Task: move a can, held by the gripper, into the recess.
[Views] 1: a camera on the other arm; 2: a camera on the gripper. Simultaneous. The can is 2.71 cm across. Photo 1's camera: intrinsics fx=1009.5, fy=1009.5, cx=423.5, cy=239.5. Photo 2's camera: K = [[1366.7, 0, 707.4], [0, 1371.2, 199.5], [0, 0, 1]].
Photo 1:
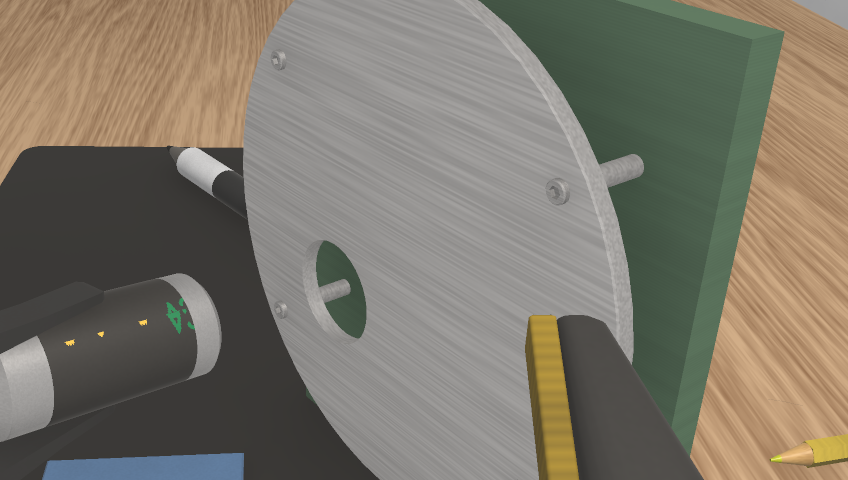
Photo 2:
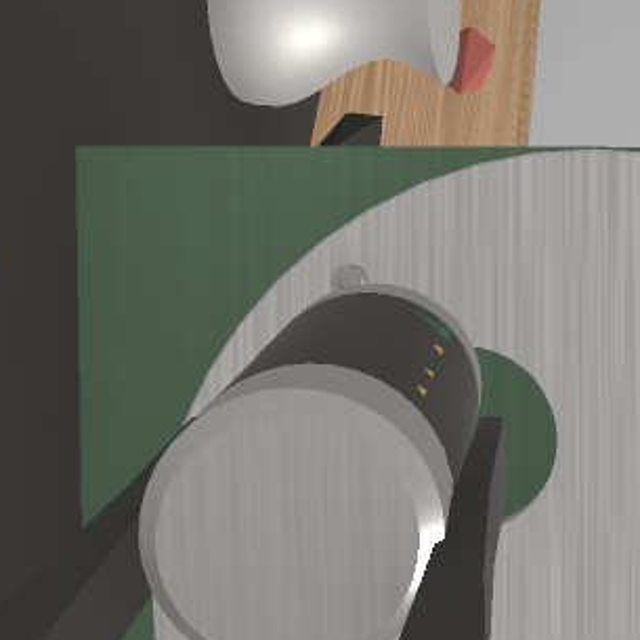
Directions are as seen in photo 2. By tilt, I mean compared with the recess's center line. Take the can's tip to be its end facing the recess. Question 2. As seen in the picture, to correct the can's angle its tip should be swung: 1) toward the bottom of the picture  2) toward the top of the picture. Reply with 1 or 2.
1

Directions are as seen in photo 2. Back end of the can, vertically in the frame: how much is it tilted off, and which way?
5°, down

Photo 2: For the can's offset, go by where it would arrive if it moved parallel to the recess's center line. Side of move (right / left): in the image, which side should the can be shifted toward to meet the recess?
Right

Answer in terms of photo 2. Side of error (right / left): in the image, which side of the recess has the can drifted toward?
Left

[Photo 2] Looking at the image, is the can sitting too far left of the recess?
Yes

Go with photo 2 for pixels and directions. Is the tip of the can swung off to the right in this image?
No.

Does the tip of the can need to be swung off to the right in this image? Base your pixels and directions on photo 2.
Yes.

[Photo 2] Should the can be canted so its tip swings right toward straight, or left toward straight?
Right

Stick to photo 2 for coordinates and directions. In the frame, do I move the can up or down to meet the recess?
down

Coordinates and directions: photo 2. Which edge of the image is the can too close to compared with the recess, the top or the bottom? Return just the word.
top

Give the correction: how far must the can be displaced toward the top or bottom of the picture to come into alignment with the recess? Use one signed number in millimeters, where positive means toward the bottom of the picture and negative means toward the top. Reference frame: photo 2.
+14.6 mm
